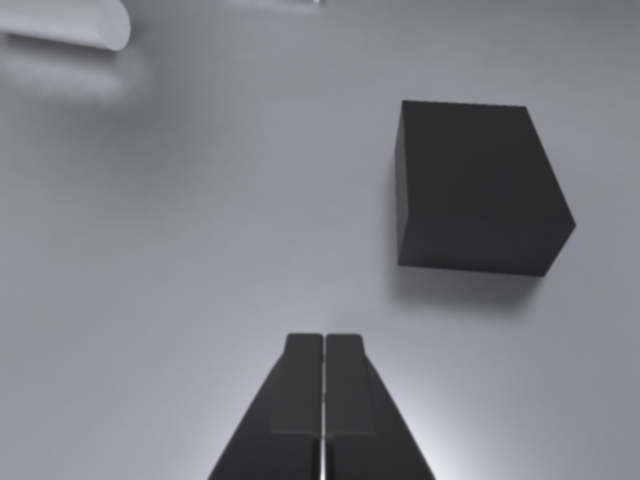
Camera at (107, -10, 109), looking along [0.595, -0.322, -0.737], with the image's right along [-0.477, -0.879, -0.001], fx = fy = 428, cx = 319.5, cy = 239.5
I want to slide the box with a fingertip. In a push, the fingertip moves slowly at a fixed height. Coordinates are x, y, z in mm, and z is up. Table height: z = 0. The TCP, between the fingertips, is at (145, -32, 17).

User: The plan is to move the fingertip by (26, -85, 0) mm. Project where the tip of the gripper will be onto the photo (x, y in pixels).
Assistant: (511, 190)

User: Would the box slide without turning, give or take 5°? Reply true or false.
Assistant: false
